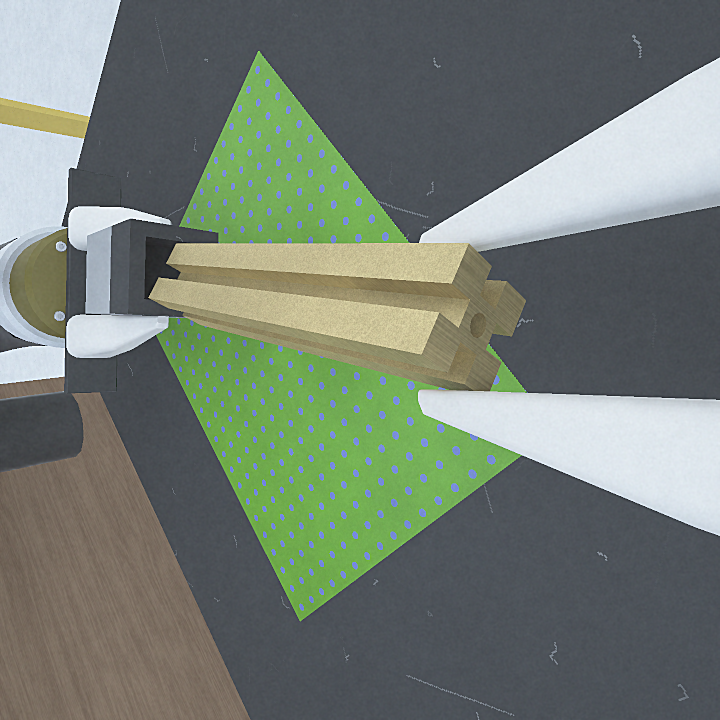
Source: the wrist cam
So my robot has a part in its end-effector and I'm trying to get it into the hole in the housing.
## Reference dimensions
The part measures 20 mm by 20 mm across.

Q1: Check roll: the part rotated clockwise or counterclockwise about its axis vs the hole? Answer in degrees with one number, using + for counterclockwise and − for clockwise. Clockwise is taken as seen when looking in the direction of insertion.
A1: -24
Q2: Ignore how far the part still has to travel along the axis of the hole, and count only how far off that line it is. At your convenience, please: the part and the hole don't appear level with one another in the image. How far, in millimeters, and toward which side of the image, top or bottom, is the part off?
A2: Toward the bottom, 5 mm
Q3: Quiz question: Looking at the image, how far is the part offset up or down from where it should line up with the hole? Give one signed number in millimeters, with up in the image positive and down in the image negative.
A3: -5 mm
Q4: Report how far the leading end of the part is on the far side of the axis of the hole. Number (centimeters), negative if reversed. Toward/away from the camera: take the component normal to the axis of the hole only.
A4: -0.1
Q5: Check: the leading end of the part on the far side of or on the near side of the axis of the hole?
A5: near side
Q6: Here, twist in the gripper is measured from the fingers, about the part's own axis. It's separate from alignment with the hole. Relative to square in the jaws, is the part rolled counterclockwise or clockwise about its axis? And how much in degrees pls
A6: 23 deg clockwise
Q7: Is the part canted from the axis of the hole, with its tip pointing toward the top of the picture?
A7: yes
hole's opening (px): (175, 271)
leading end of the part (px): (188, 285)
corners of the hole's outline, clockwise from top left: (145, 236), (205, 244), (203, 303), (144, 299)
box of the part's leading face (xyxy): [148, 243, 226, 325]
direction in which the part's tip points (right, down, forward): [-0.64, -0.16, 0.75]
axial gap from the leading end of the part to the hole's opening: 1.2 cm
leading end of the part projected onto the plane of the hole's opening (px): (174, 286)
